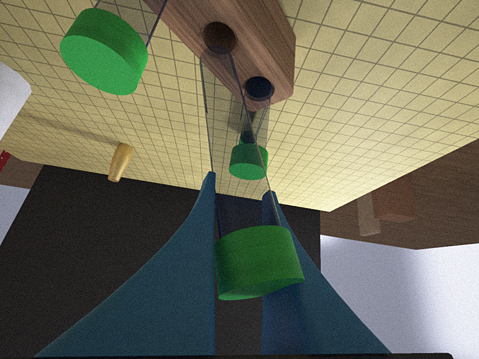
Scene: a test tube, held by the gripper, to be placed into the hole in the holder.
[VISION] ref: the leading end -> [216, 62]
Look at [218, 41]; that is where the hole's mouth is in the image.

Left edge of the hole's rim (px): [202, 34]
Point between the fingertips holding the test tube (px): [240, 185]
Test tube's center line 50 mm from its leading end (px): [227, 120]
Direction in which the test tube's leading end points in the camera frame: [-0.17, -0.81, 0.57]
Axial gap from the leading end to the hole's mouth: 14 mm
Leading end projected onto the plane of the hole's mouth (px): [220, 45]
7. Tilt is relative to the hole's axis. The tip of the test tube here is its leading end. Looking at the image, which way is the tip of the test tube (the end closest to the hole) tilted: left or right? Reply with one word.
left
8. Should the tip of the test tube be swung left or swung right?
It should be swung right.
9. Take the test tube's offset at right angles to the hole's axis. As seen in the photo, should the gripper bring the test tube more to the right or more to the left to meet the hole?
It should bring it more to the left.
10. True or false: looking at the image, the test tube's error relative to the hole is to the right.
True
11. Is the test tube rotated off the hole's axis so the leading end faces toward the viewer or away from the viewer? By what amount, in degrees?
Away, 17°
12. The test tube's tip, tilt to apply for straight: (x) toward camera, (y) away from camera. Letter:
x
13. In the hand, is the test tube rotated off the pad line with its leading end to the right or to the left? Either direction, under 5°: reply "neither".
Left
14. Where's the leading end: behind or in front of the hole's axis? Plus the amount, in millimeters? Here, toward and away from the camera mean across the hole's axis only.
Behind, 2 mm
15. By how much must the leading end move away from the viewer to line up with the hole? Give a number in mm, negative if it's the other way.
-2
